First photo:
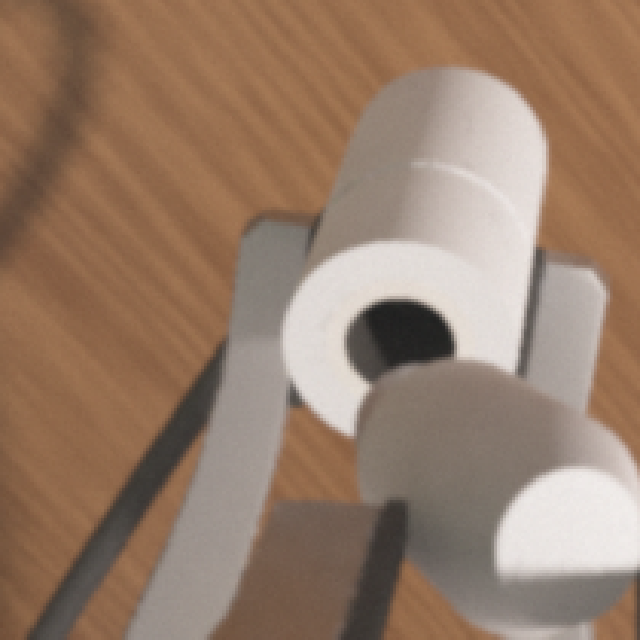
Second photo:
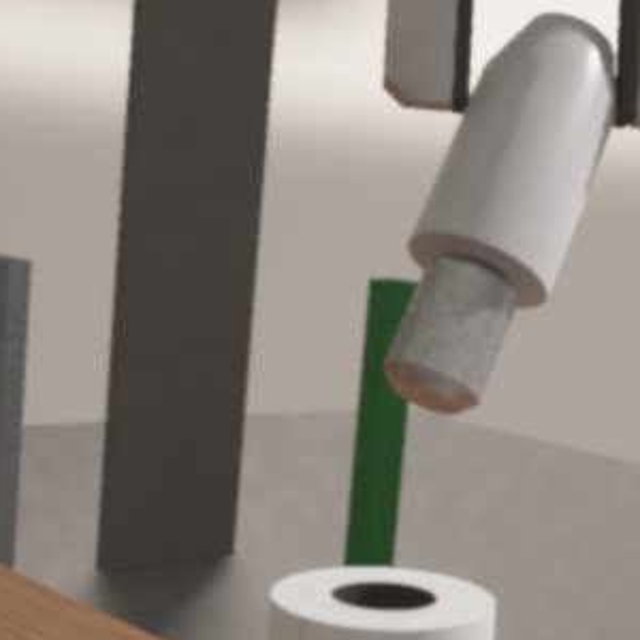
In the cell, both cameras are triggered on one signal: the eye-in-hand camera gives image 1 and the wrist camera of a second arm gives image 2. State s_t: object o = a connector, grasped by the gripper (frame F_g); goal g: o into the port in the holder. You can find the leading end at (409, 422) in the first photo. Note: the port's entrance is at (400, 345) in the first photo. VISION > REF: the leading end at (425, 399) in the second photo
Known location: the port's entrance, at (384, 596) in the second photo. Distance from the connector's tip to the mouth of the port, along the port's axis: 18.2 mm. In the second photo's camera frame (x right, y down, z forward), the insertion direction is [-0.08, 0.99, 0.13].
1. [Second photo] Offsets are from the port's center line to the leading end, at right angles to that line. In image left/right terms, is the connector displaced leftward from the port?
No
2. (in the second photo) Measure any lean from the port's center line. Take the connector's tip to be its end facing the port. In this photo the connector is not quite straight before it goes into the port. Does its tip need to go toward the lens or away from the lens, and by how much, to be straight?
Away from the lens, 25°
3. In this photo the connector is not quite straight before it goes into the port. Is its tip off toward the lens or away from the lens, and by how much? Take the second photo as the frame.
Toward the lens, 25°
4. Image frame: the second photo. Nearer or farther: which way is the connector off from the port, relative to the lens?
Farther
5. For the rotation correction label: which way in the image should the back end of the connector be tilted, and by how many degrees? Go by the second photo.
Left, 17°
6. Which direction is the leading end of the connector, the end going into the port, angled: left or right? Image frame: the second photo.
left
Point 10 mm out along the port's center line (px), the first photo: (384, 407)
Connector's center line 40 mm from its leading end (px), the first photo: (562, 541)
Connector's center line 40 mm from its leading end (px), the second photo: (565, 54)
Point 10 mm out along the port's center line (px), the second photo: (391, 491)
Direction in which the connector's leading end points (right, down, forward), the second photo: [-0.34, 0.89, -0.30]
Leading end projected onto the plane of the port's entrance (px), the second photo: (412, 585)
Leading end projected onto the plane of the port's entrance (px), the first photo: (436, 307)
